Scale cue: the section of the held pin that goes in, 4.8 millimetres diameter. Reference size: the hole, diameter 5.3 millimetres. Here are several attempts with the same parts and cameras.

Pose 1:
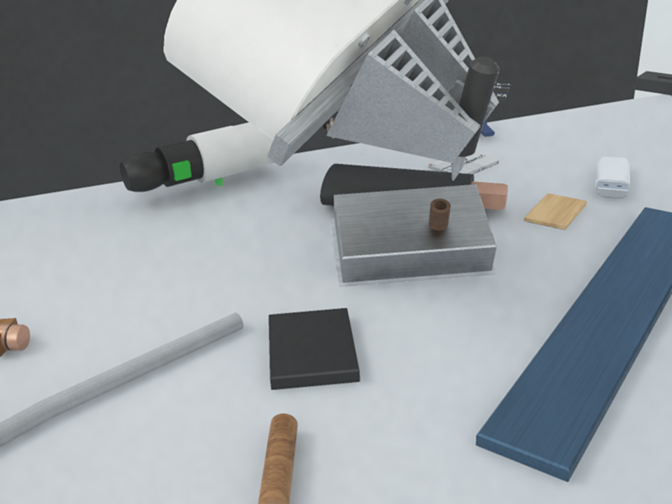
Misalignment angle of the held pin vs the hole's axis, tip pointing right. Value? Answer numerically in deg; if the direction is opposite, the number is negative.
-7
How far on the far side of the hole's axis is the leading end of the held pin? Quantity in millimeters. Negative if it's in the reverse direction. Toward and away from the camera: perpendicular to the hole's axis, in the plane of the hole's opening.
-0.9
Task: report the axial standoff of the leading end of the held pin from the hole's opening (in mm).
15.0 mm

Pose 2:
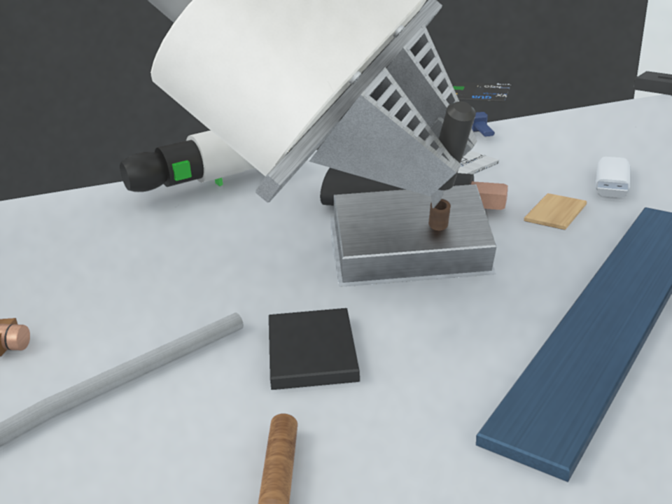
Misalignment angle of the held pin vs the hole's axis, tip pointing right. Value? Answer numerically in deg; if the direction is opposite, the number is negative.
-7
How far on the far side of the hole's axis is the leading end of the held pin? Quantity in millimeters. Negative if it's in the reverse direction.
-3.1
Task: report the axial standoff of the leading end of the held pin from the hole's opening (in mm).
1.2 mm

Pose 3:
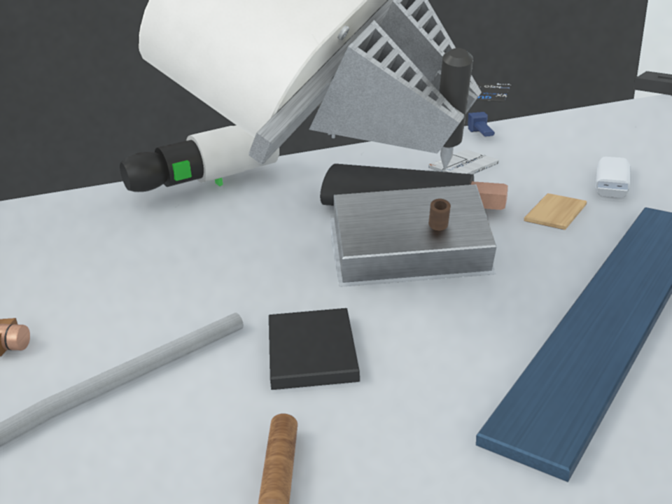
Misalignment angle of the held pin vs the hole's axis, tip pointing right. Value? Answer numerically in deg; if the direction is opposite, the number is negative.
0
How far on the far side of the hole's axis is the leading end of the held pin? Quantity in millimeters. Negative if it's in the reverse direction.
0.0
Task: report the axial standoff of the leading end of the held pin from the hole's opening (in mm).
19.0 mm

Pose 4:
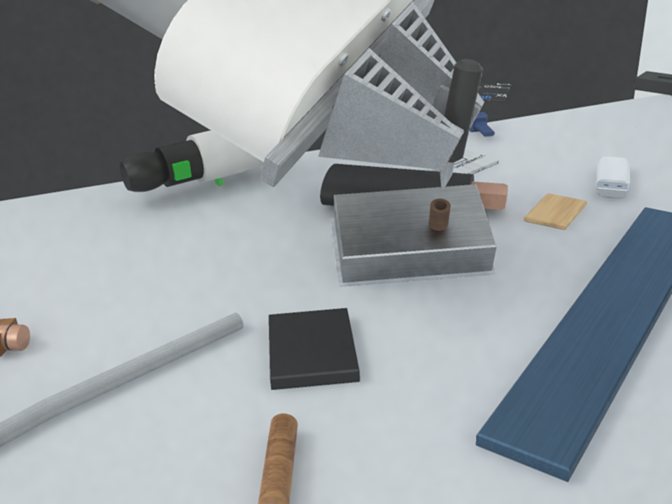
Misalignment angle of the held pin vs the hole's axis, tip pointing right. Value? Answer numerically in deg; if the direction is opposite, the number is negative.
-5
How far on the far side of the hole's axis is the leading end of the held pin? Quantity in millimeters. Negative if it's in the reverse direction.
-1.7
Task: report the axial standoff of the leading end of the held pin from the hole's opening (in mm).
10.1 mm

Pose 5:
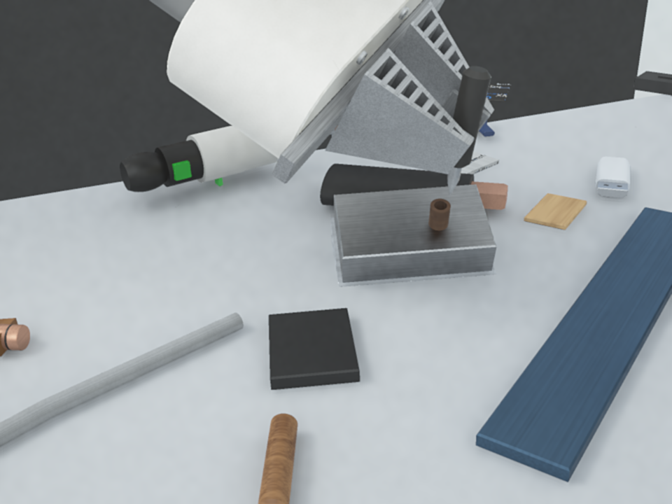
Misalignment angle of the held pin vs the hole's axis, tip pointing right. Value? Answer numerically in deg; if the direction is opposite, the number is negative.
-5
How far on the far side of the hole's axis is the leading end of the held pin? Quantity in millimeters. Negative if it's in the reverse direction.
-0.9
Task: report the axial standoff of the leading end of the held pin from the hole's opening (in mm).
7.2 mm

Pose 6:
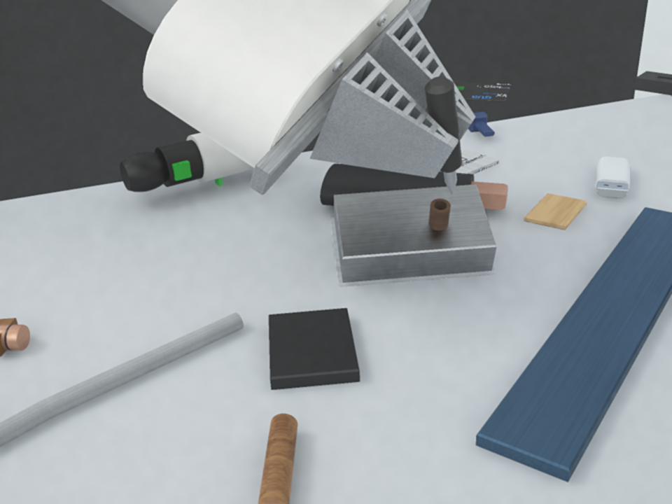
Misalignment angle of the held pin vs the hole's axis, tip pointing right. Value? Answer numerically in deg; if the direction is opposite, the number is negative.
11
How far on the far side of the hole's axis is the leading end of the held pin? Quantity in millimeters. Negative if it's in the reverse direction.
-1.2
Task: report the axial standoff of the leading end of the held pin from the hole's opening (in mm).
7.8 mm

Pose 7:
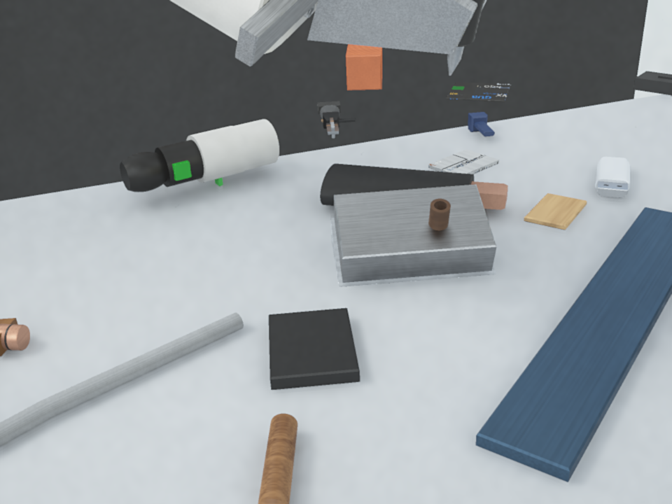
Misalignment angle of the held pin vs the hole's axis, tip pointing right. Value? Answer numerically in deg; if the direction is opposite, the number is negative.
-6
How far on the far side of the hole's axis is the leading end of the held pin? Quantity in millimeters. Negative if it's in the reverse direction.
0.7
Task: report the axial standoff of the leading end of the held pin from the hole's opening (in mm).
61.1 mm
